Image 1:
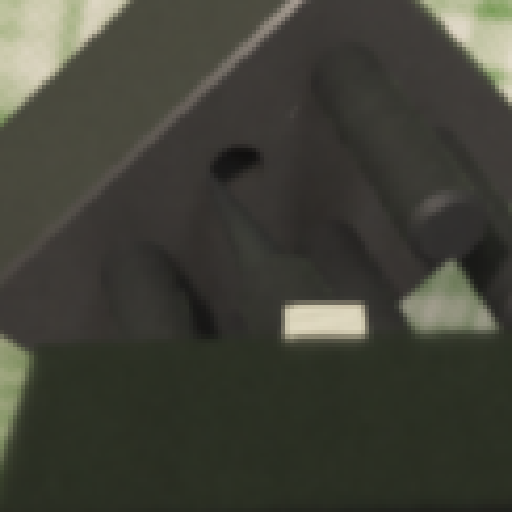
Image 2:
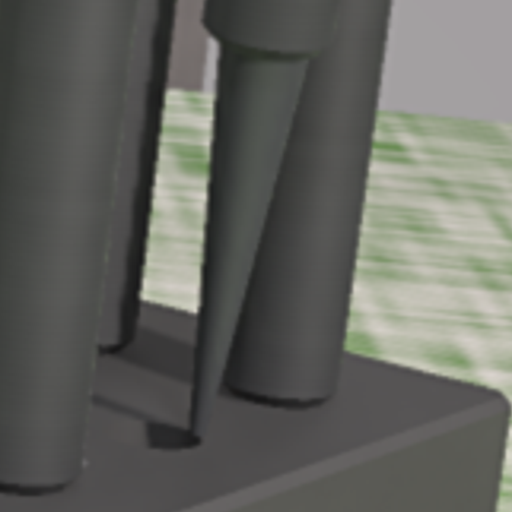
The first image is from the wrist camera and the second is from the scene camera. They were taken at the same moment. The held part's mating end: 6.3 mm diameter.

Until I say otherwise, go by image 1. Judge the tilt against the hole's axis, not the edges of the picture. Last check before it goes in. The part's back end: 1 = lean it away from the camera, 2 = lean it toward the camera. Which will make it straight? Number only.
1
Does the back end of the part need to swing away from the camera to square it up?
Yes
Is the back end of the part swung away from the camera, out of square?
No
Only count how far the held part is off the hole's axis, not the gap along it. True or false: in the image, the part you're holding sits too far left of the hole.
True
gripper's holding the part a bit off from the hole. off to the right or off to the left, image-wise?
to the left
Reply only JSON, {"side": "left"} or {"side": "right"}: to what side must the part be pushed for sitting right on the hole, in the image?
{"side": "right"}
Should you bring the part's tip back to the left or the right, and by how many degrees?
The right, 2.9°
